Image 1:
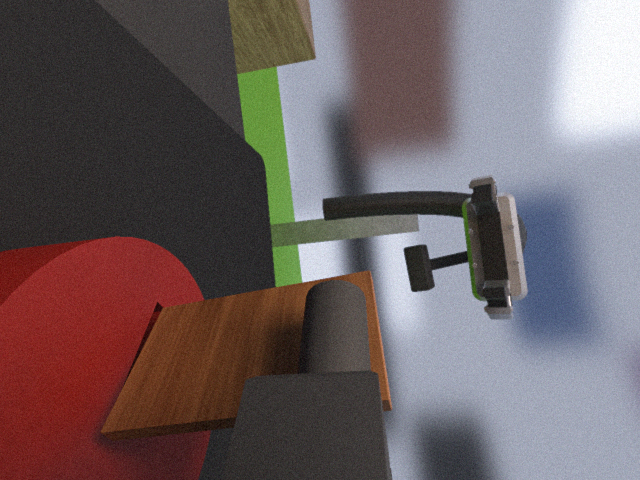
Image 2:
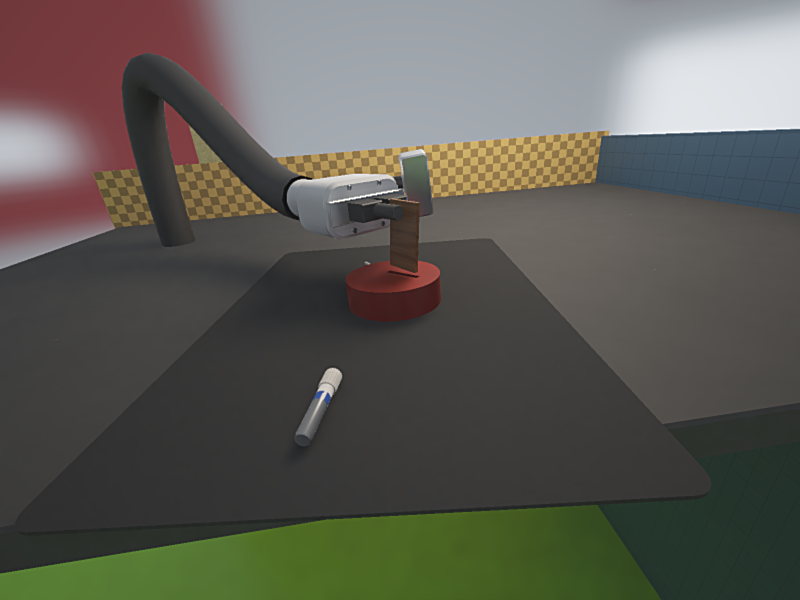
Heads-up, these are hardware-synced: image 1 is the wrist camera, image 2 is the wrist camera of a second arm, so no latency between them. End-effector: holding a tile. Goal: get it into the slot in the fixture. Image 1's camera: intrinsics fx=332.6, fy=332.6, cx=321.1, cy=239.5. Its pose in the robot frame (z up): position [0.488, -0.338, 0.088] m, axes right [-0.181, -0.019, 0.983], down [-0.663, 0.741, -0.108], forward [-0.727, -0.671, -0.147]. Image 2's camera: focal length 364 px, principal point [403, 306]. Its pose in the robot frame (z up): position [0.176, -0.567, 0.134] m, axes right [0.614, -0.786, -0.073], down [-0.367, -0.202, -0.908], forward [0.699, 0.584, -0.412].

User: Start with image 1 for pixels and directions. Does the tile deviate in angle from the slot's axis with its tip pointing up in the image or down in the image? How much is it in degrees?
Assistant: down, 4°
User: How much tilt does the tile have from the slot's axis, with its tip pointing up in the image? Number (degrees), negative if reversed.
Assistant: -4
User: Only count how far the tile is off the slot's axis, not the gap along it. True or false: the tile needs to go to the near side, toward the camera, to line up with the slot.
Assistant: False
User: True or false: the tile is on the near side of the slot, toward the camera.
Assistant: True
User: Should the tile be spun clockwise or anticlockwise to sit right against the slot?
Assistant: anticlockwise
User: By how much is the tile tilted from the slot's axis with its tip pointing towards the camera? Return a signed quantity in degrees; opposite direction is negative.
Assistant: -3
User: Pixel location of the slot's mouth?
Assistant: [139, 363]
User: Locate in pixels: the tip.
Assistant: [140, 364]
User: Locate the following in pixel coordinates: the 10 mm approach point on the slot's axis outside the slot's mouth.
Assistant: [175, 361]
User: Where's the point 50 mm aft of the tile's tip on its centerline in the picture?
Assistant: [339, 334]
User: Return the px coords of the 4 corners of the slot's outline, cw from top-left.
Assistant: [157, 301], [166, 310], [118, 440], [103, 435]
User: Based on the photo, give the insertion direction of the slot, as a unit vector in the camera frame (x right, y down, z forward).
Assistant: [-0.98, 0.11, 0.15]
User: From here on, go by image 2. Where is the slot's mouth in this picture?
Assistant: [402, 274]
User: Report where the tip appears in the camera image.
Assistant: [403, 268]
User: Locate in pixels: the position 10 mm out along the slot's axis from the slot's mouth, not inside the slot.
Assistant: [401, 263]
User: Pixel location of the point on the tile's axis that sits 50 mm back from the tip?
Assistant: [404, 211]
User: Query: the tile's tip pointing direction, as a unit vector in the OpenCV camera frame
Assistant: [-0.01, 0.92, 0.39]
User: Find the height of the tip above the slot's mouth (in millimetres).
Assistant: 3.7 mm
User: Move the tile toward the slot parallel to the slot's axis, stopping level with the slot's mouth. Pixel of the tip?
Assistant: [403, 272]
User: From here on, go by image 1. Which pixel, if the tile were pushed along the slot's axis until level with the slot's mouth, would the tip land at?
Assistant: [127, 365]
